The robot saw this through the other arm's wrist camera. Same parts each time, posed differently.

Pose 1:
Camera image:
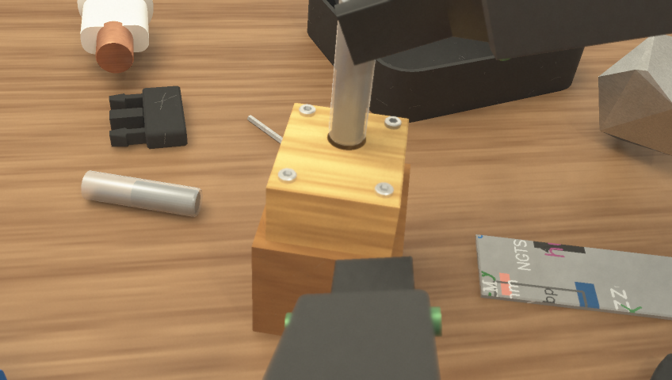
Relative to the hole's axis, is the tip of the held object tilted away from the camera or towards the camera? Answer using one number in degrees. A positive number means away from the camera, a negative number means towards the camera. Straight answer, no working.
0
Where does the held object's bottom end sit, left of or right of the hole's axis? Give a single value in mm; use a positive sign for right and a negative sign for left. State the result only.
0.0

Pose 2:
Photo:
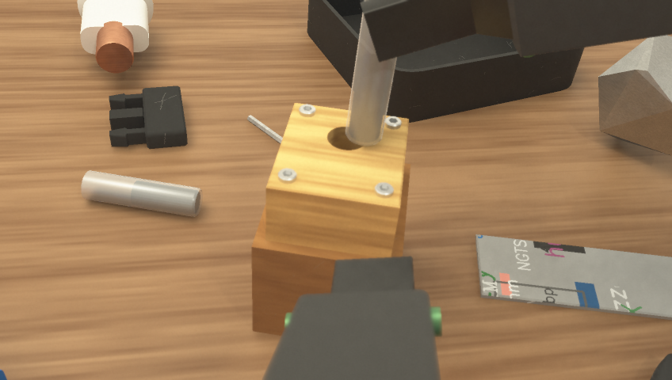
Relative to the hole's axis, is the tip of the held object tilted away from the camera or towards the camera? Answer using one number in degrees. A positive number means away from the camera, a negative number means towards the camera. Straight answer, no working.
-4
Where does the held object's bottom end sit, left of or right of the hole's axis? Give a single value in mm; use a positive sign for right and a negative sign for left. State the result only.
5.5

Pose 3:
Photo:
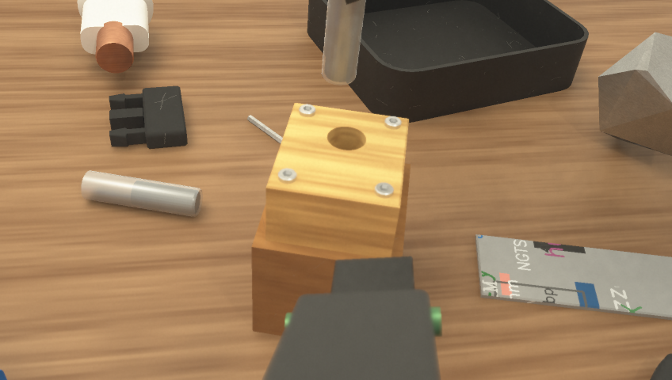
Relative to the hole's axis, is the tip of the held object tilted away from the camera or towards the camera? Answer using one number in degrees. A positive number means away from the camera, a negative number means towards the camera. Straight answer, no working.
1
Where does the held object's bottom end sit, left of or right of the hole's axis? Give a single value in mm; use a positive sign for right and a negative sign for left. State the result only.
-4.9

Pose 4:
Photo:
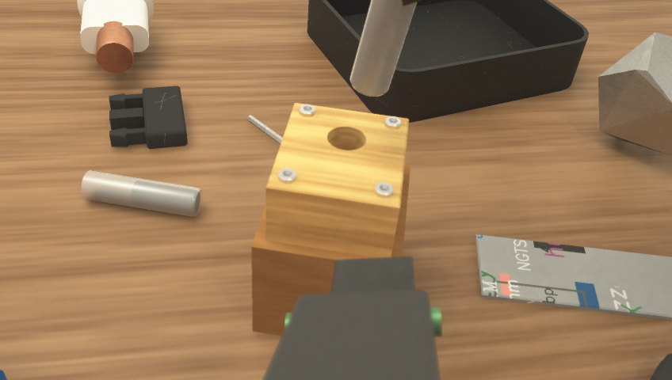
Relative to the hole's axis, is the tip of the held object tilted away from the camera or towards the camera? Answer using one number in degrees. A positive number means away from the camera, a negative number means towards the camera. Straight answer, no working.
3
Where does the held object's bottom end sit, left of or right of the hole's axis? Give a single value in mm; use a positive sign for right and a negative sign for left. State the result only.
5.2

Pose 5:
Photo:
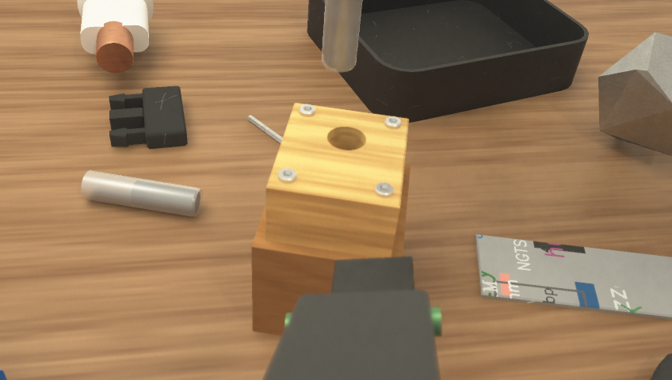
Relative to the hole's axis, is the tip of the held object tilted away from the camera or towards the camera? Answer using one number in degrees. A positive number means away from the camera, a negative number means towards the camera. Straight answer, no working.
-1
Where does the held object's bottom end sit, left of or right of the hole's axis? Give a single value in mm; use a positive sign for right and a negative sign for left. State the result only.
-5.3

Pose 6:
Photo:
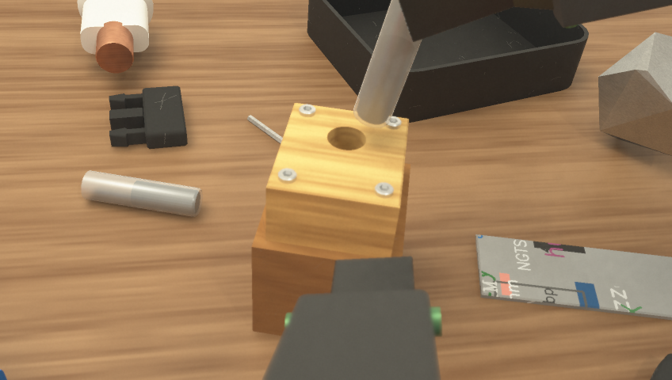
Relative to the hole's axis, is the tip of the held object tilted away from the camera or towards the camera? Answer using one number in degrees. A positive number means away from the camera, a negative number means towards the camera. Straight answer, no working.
-2
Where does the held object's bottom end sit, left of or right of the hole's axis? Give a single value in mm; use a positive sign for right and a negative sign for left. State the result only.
7.1

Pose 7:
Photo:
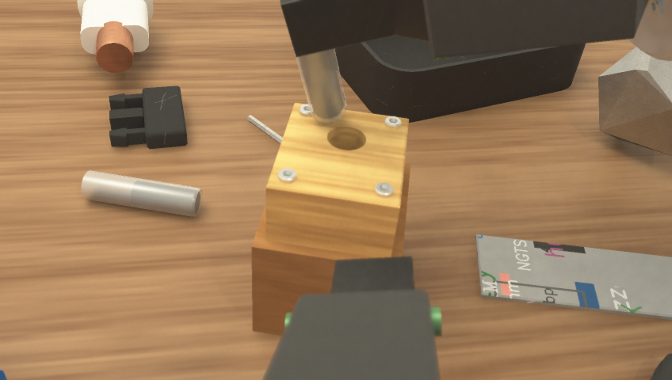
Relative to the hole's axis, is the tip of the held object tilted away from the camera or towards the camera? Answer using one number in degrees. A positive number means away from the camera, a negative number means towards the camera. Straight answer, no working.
10
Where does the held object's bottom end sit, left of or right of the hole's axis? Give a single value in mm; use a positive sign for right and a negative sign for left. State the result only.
-6.7

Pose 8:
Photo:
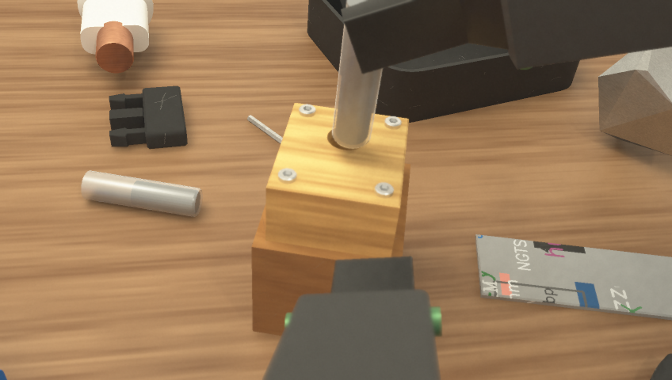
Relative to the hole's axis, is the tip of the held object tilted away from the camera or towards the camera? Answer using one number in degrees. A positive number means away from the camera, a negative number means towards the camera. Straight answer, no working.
7
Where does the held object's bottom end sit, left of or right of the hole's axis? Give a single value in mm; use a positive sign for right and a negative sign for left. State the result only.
1.4
